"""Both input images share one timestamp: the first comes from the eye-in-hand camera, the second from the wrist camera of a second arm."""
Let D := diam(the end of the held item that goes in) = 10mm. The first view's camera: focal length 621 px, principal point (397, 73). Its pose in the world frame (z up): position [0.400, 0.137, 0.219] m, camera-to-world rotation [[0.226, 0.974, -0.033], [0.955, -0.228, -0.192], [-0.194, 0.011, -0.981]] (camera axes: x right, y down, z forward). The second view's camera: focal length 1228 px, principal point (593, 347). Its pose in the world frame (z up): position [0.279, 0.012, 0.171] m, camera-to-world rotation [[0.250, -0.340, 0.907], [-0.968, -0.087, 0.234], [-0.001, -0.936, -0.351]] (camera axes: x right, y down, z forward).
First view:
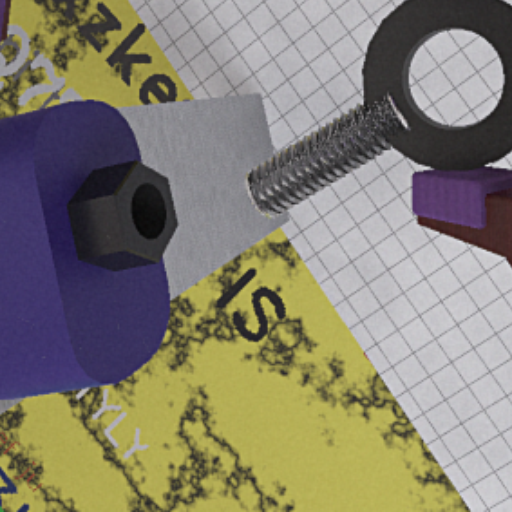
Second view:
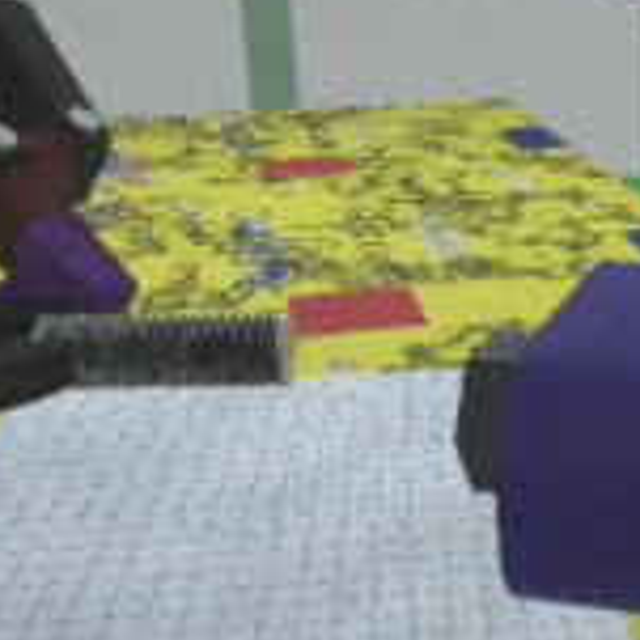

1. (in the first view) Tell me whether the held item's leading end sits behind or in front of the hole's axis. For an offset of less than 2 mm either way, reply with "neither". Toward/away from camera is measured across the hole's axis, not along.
in front
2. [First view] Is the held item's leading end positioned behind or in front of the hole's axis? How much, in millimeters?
5 mm in front
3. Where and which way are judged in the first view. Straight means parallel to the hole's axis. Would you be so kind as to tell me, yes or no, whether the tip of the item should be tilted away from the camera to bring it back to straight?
No
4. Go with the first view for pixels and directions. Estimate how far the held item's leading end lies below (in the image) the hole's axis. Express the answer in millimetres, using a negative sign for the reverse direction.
+1
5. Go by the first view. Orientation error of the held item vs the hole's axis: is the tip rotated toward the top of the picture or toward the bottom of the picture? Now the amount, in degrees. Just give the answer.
17.7 deg down
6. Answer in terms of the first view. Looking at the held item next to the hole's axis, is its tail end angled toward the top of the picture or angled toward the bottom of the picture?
up
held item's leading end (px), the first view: (261, 194)
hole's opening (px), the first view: (149, 210)
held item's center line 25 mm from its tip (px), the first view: (376, 125)
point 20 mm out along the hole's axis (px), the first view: (241, 191)
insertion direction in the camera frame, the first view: [-0.95, 0.23, 0.19]
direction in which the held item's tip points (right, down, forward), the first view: [-0.84, 0.52, 0.18]
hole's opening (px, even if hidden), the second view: (481, 409)
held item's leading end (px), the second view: (289, 349)
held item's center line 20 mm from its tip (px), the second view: (131, 351)
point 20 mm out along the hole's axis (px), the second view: (333, 394)
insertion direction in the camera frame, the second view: [0.97, 0.09, -0.23]
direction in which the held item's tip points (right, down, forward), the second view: [1.00, -0.01, 0.06]
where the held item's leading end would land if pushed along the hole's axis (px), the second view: (481, 368)
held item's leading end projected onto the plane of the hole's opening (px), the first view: (133, 221)
